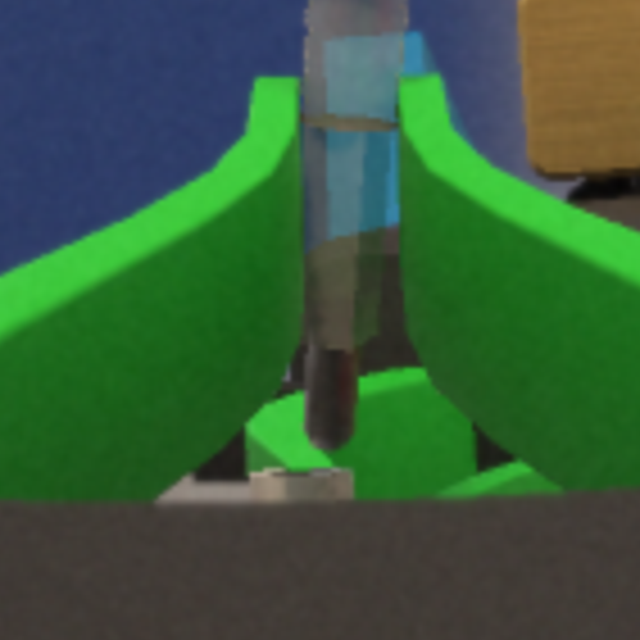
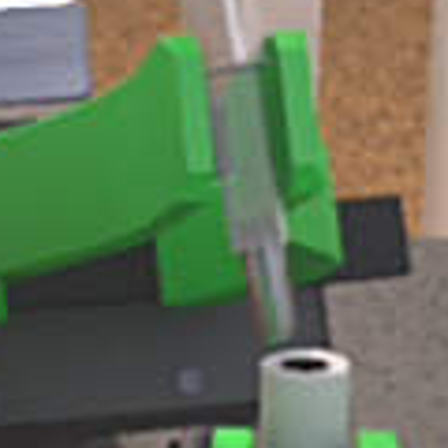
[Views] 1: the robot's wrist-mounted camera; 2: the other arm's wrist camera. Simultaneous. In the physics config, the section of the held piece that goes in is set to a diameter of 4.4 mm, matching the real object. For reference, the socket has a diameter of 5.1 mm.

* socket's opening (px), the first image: (300, 471)
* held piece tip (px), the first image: (328, 445)
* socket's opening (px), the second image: (305, 364)
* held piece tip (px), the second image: (277, 340)
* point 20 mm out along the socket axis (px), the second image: (306, 172)
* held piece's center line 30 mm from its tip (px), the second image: (226, 52)
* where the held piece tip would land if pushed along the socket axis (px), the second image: (277, 361)
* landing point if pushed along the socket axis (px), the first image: (329, 471)
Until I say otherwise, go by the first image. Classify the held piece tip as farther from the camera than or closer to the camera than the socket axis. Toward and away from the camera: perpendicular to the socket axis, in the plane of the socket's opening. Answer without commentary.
closer
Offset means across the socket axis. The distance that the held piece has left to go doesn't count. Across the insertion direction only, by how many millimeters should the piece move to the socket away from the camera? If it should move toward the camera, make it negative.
+2 mm
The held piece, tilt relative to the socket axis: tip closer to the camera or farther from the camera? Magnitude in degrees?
farther, 16°
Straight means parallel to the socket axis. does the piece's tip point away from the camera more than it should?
yes
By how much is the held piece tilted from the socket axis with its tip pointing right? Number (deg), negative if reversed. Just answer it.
-6
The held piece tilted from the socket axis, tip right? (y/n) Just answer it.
no
